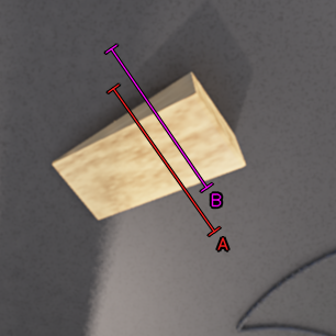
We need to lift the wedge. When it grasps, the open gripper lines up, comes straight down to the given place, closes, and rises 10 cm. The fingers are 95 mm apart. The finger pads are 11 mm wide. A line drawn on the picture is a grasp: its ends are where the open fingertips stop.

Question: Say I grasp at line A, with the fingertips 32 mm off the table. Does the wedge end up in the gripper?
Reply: No
